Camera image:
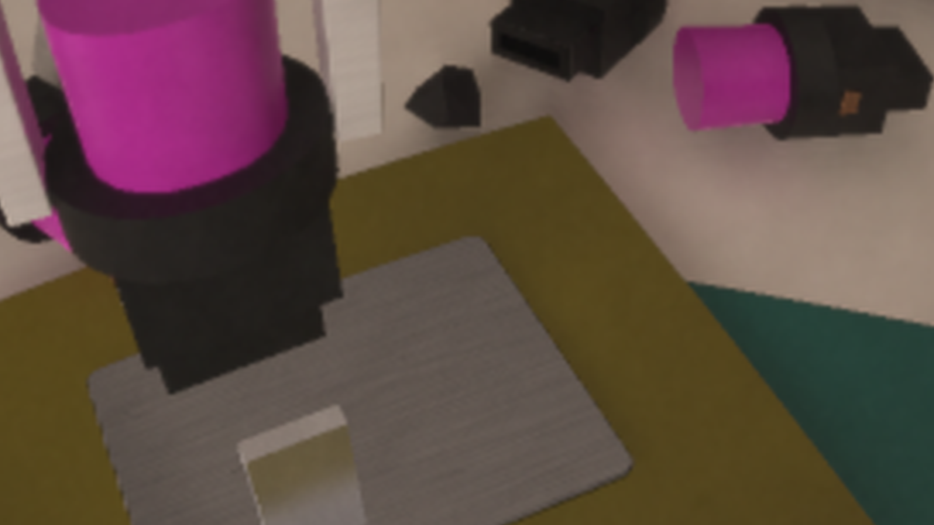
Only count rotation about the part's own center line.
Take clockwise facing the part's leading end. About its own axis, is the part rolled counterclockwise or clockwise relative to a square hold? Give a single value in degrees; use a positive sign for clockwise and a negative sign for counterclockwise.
8
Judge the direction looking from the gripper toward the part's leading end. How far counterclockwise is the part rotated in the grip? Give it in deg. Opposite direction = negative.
8
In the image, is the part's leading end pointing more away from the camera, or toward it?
away
